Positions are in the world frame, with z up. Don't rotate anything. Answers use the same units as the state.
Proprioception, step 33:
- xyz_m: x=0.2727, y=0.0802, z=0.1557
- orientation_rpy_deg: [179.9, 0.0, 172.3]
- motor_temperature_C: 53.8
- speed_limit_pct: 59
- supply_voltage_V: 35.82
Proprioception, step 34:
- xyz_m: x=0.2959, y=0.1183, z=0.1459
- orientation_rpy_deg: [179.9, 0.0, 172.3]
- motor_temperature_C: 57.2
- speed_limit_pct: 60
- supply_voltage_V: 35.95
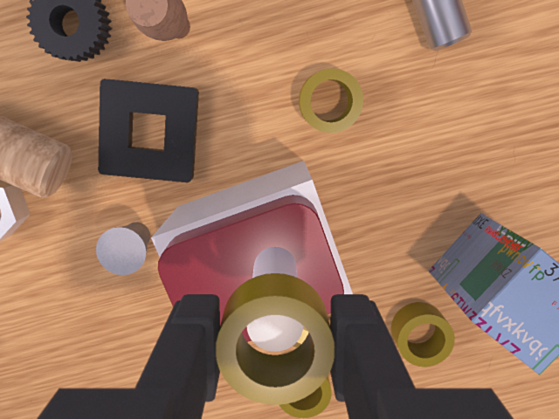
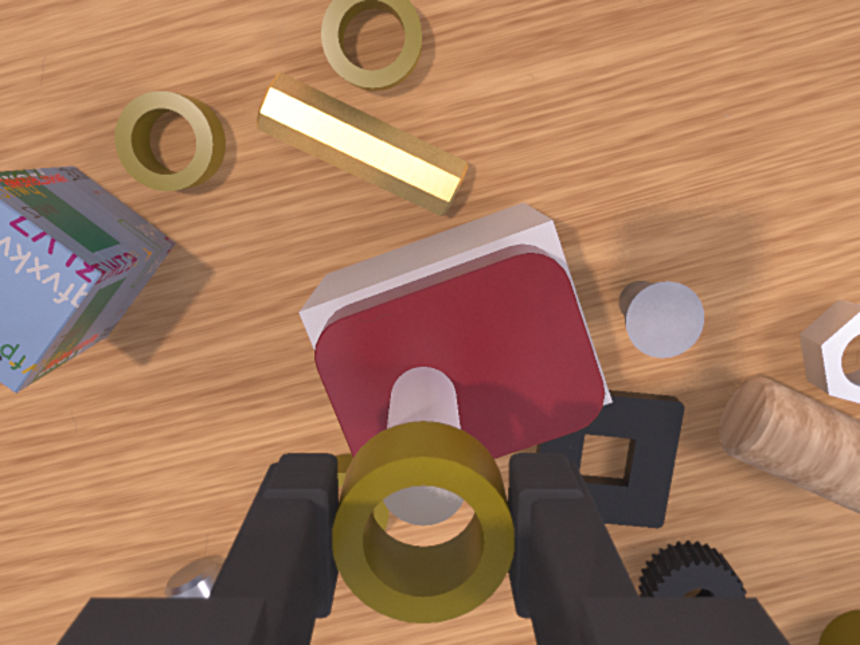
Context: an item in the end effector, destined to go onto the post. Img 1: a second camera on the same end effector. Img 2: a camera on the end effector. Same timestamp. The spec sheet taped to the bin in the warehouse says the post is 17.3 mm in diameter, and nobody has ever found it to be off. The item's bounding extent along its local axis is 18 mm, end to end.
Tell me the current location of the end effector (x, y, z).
x=0.2959, y=0.1183, z=0.1459
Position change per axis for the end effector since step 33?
x=0.0232, y=0.0381, z=-0.0098
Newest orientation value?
[179.9, 0.0, 172.3]
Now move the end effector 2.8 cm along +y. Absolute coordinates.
x=0.2959, y=0.1463, z=0.1459
